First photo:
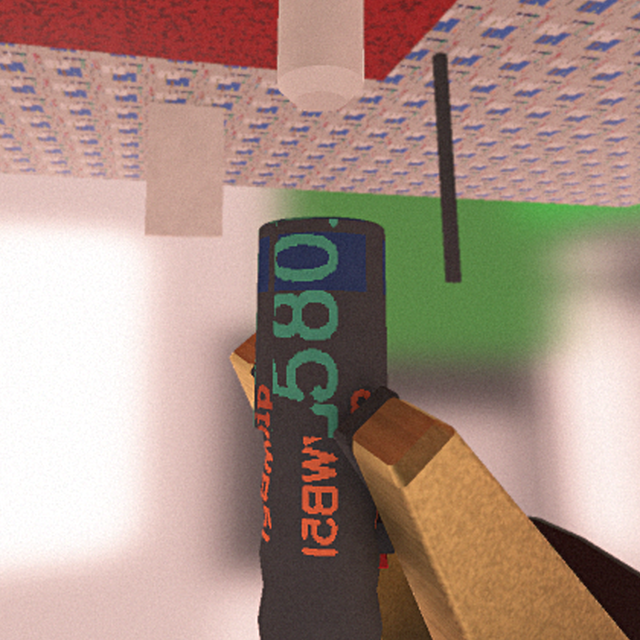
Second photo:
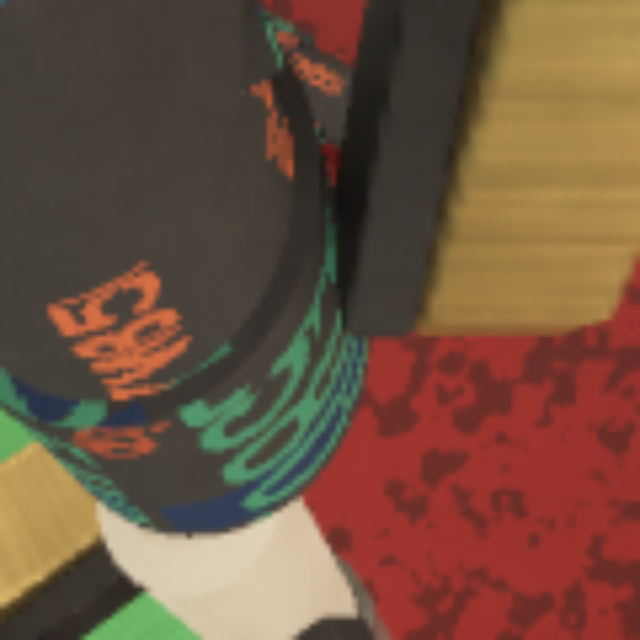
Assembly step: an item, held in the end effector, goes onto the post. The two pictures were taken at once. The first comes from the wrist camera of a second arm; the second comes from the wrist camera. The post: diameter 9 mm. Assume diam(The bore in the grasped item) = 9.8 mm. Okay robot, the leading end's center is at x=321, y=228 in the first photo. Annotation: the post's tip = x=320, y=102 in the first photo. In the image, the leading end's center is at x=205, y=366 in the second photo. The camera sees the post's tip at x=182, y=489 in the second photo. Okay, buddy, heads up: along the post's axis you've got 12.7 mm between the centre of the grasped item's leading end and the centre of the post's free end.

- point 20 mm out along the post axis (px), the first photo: x=319, y=295
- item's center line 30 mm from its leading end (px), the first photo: x=319, y=534
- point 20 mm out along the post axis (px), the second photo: x=98, y=385
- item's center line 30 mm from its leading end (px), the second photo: x=39, y=83
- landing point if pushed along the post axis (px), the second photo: x=246, y=436
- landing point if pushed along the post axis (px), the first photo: x=321, y=115

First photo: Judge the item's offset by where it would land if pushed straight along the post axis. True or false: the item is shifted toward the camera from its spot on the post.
False

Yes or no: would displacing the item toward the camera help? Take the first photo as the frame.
Yes

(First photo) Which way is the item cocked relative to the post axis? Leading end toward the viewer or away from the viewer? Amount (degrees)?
0°
